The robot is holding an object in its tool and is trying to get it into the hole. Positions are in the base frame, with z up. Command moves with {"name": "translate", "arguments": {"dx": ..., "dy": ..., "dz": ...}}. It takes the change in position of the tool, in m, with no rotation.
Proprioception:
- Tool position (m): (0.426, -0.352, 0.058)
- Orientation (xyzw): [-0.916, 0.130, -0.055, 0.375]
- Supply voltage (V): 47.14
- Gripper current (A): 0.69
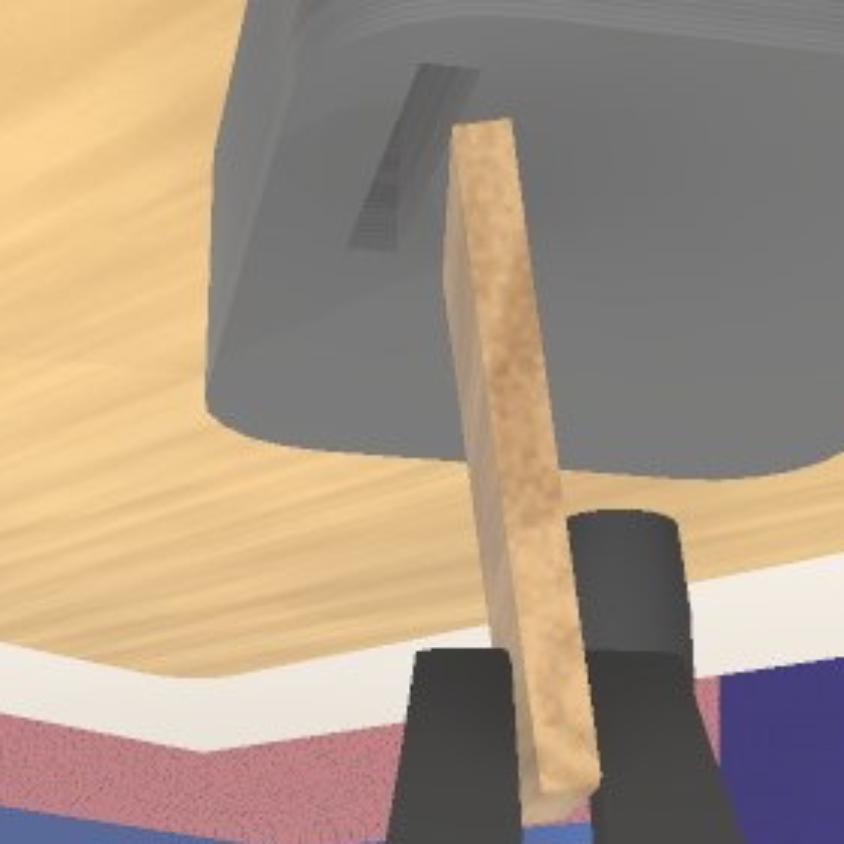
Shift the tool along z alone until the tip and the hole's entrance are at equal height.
{"name": "translate", "arguments": {"dx": 0.000, "dy": 0.000, "dz": -0.003}}
